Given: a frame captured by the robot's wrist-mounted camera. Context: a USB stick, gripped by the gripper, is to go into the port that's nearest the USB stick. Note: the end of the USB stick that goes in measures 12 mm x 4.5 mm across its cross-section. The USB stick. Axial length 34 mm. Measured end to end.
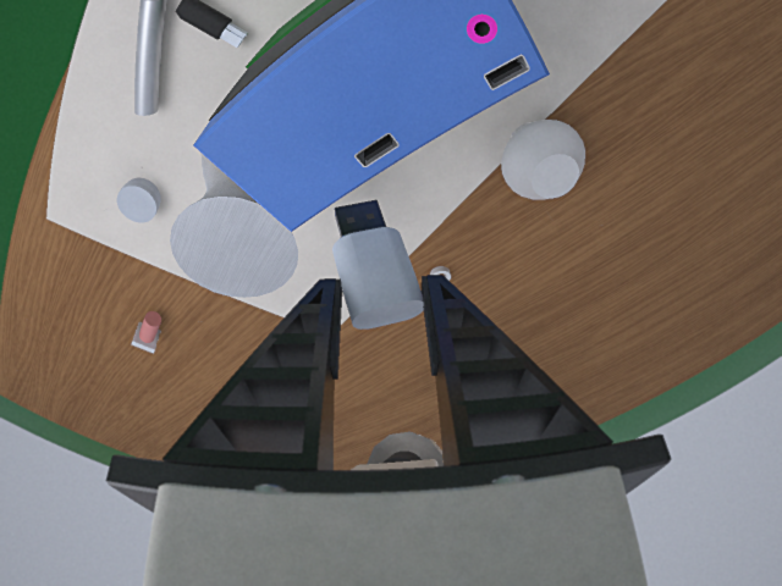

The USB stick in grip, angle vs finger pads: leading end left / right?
Left

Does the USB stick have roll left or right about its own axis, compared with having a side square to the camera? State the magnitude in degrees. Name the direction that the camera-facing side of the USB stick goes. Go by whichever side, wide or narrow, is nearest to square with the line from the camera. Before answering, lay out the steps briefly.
Across its leading end, its midline runs from [334, 212] to [376, 204]
Square to the camera, that would run from [335, 214] to [376, 201]
So it's rolled about 10° right
Answer: Right, 10 degrees

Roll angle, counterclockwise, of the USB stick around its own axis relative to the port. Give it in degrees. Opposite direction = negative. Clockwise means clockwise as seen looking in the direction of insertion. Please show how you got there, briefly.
Across its leading end, its midline runs from [334, 212] to [376, 204]
Matched to the port, that would run from [339, 219] to [373, 196]
So it's rolled about 35° clockwise
Answer: -35

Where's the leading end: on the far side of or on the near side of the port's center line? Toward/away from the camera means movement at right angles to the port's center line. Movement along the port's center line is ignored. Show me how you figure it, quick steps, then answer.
Leading end at [355, 208], port at [376, 150]
Gap along the axis ≈ 17.8 mm
Pushed straight in, it lands at [355, 175]
Its miss has a component of 23.7 px to the far side
Scale that way ≈ 2.83 px/mm
Offset = 23.7 / 2.83 = 8.4 mm
Answer: Far side

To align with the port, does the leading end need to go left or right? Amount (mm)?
Right, 6.8 mm

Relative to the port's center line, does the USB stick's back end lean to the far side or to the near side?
Far side

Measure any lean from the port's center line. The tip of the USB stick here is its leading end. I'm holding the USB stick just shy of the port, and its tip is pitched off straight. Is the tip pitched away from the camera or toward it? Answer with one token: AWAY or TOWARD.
TOWARD

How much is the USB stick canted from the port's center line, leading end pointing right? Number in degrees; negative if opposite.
-11

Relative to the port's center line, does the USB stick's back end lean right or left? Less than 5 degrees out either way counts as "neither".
Right
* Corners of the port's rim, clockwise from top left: [355, 155], [388, 133], [398, 145], [364, 166]
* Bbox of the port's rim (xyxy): [355, 133, 398, 166]
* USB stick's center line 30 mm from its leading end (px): [384, 300]
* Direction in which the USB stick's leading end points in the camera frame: [-0.27, -0.84, 0.46]
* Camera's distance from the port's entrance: 12.5 cm
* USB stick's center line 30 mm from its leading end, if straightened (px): [357, 286]
